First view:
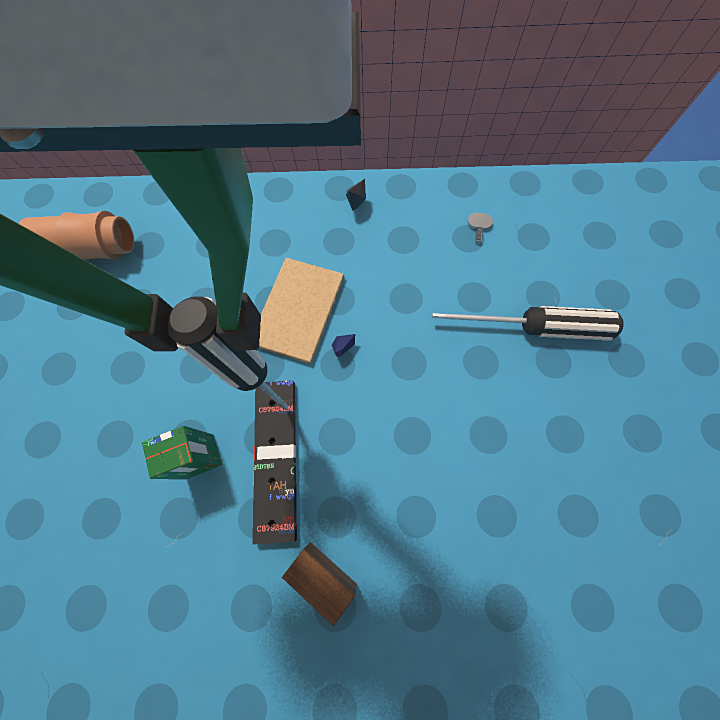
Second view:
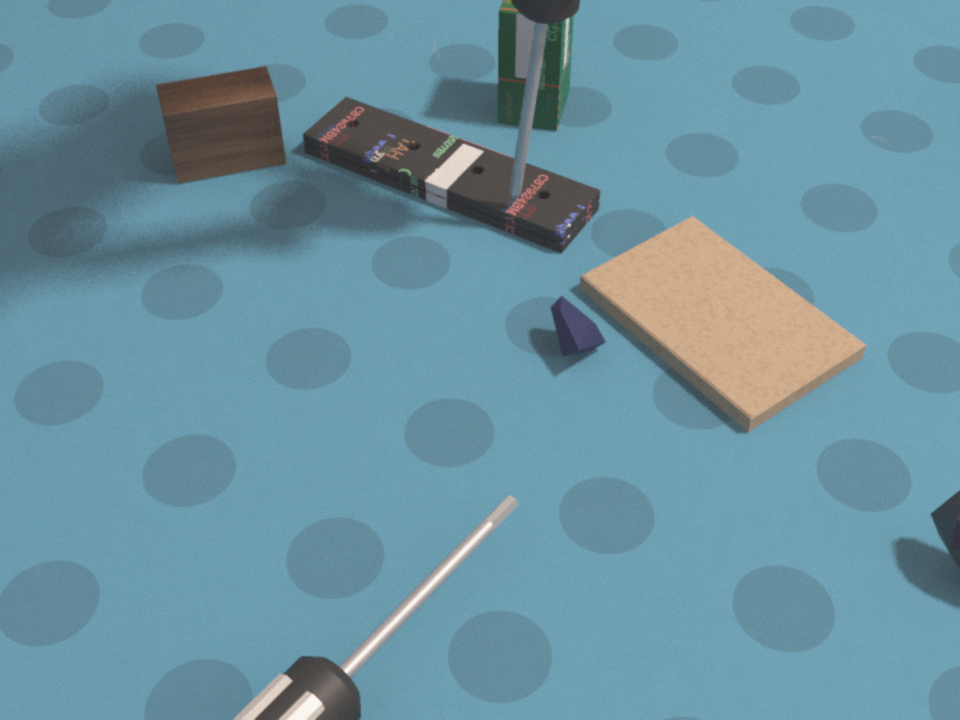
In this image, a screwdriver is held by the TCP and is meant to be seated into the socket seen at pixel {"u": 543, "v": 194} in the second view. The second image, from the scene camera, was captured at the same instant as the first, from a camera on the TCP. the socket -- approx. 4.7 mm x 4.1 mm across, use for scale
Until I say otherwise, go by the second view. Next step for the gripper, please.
Tilt the screwdriver's back end 6° to the left, pivoting on its tip. Move the screwdriver 9.2 mm to the right and 7.0 mm further from the camera. Then push it straight in.
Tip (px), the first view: (285, 407)
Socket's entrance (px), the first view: (272, 403)
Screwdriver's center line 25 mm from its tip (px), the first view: (274, 396)
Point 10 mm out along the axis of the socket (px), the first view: (268, 400)
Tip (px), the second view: (514, 193)
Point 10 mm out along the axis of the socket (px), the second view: (544, 170)
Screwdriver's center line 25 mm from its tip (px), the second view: (525, 129)
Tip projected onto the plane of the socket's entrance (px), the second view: (514, 207)
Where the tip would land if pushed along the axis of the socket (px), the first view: (287, 408)
